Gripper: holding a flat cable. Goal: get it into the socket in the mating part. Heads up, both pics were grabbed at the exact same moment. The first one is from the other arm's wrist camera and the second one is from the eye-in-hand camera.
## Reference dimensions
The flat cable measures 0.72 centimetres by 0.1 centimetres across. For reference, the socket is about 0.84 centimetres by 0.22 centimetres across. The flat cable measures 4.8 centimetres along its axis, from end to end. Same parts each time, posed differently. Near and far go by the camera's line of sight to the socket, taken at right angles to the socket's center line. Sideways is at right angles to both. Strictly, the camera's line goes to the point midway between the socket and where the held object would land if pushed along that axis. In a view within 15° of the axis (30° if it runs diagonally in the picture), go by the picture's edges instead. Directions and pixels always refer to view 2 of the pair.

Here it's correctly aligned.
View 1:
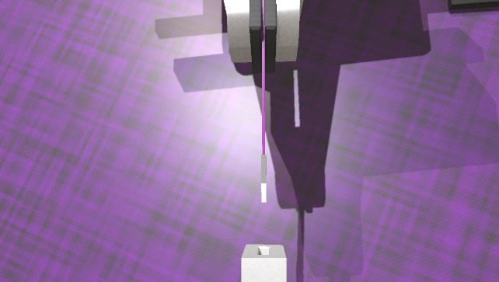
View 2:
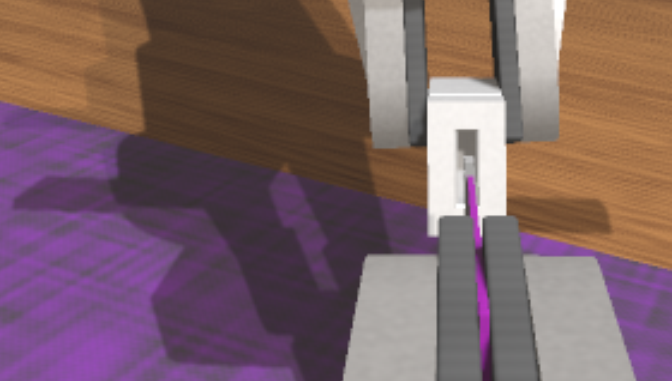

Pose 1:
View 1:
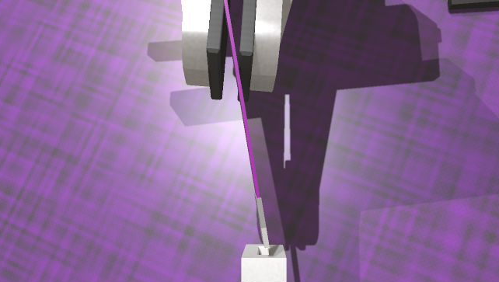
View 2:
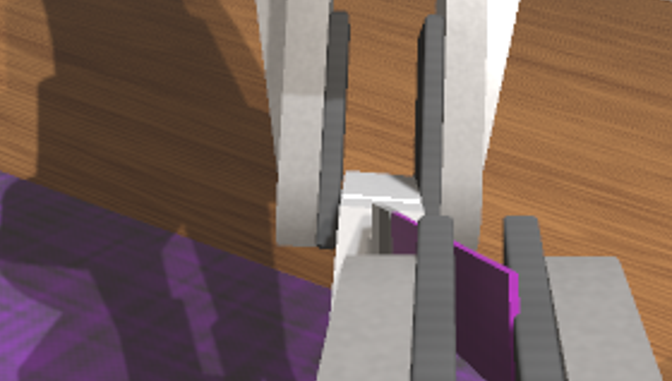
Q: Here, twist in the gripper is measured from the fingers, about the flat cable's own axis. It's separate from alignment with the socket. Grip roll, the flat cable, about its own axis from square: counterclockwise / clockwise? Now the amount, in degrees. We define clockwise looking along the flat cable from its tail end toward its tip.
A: 0 degrees
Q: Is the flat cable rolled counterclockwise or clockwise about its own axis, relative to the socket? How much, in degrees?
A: 4 degrees counterclockwise
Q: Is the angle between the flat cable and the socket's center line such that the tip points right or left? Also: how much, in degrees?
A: 10 degrees left
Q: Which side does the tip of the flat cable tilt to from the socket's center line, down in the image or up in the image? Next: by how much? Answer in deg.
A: 6 degrees down
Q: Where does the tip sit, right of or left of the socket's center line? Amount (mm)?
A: 0 mm
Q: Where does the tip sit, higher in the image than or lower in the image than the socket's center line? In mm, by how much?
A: 5 mm higher
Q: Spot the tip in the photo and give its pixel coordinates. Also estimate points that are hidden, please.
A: (376, 239)

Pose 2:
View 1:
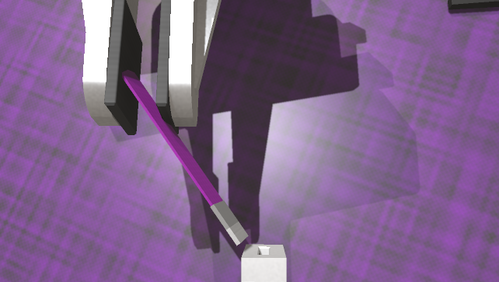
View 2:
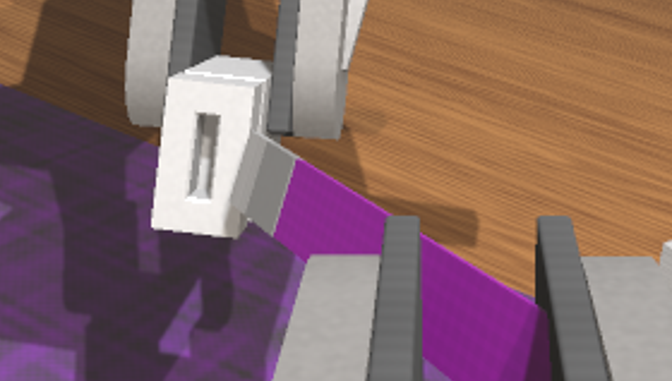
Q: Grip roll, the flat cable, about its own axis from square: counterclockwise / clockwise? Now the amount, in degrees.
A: 21 degrees clockwise
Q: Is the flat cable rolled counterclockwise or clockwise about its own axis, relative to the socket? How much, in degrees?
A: 12 degrees clockwise
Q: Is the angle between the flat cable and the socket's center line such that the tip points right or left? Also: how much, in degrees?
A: 34 degrees left
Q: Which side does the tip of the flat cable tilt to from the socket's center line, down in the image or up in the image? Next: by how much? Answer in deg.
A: 6 degrees up
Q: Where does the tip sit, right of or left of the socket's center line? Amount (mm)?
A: 5 mm right
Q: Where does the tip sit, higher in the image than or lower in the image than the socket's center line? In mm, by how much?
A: 0 mm
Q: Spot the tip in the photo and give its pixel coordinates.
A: (244, 166)

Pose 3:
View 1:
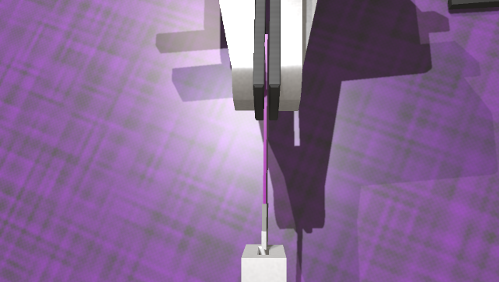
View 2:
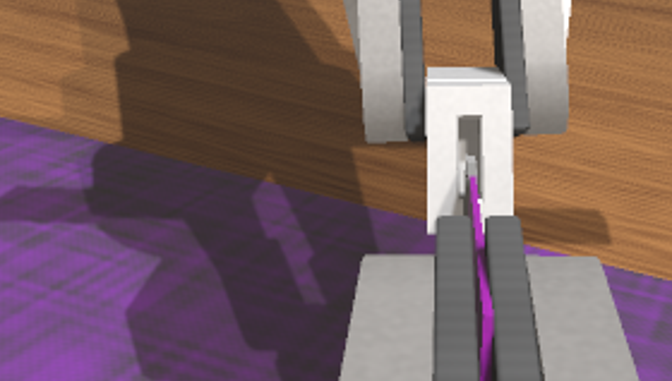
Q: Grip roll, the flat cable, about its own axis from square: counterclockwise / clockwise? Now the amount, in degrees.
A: 3 degrees clockwise
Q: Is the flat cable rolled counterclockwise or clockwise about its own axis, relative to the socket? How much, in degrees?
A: 3 degrees clockwise
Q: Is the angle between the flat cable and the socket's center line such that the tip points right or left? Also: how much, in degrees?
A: 1 degree right
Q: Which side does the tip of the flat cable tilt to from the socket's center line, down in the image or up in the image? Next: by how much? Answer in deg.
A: 1 degree up
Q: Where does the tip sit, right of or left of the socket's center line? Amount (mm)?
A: 0 mm
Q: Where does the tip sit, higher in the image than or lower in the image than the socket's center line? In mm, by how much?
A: 3 mm lower
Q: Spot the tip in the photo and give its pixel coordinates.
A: (468, 190)

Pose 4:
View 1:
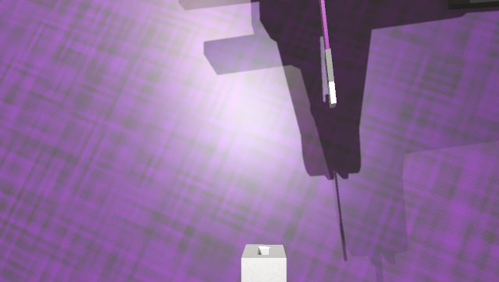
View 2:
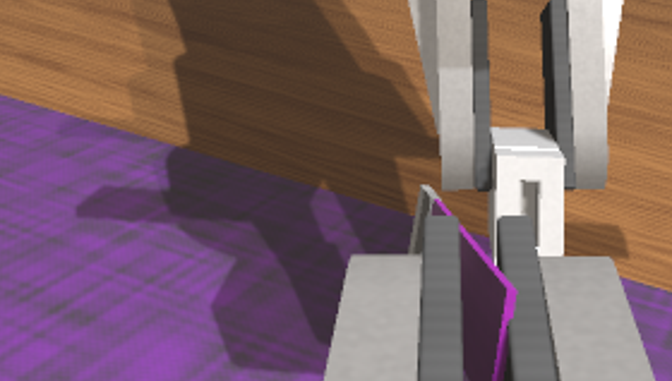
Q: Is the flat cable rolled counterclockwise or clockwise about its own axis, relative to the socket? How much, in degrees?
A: 9 degrees clockwise
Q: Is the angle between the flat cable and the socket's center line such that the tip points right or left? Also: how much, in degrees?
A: 7 degrees left
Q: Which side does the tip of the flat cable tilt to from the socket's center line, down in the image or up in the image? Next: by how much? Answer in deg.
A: 5 degrees down
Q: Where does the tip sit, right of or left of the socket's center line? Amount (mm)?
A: 14 mm left
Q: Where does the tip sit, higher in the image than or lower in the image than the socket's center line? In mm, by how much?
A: 7 mm higher
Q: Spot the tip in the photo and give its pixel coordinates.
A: (419, 220)

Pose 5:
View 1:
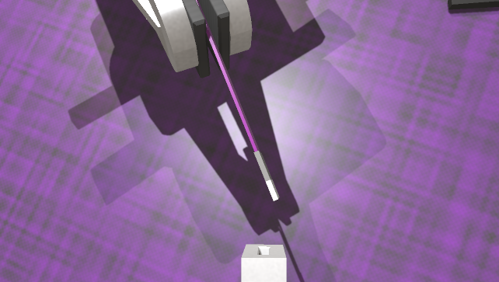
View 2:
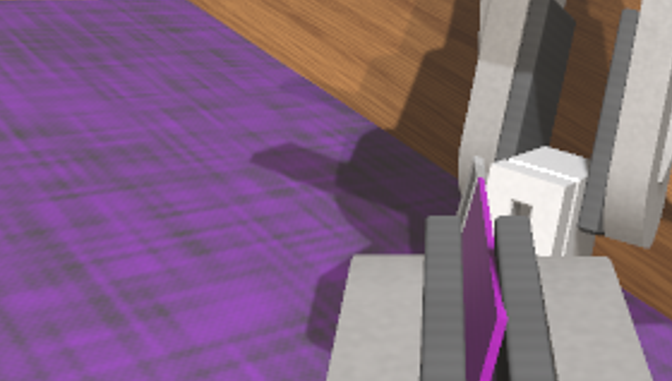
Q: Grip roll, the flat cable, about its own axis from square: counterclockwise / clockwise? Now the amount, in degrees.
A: 17 degrees clockwise
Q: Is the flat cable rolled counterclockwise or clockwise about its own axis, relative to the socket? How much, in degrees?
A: 4 degrees clockwise
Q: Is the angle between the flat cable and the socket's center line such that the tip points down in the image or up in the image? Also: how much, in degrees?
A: 14 degrees up
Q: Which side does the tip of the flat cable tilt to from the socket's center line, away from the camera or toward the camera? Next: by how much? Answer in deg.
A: 17 degrees away
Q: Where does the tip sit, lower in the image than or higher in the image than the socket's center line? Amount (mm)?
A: 7 mm higher
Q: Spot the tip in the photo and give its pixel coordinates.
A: (468, 190)
